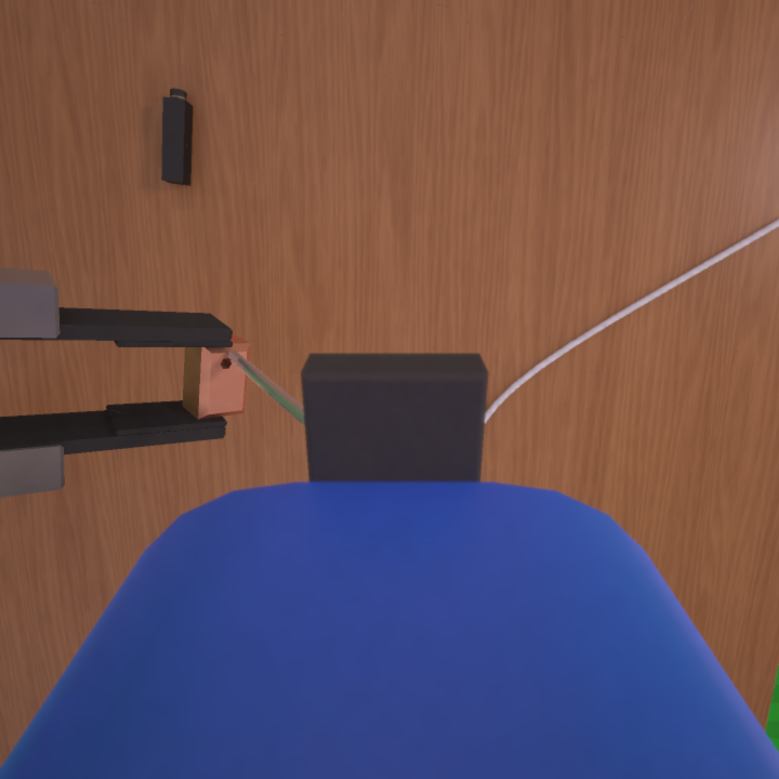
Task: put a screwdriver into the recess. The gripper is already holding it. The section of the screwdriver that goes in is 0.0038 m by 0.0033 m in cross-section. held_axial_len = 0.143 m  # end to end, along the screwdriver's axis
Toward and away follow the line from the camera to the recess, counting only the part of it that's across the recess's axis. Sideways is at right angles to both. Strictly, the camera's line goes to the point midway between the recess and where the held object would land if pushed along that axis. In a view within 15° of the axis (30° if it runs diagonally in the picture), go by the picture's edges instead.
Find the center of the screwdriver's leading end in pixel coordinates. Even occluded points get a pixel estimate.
(232, 355)

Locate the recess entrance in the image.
(226, 363)

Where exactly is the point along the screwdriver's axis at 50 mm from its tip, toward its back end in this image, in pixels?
(290, 404)

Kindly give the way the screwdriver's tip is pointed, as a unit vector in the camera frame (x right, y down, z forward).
[-0.55, -0.32, 0.77]

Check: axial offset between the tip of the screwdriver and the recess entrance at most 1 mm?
yes

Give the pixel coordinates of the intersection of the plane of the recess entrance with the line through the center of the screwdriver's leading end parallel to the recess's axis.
(231, 354)

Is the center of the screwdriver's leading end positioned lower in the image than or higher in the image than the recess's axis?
higher

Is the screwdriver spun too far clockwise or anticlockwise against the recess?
anticlockwise

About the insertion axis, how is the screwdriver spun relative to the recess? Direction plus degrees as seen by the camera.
CCW 11°

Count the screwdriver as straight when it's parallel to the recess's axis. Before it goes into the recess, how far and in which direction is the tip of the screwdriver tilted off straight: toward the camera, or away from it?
8° away from the camera

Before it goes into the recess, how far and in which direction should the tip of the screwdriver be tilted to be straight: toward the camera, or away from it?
8° toward the camera

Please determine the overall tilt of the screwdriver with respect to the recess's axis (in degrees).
9 degrees
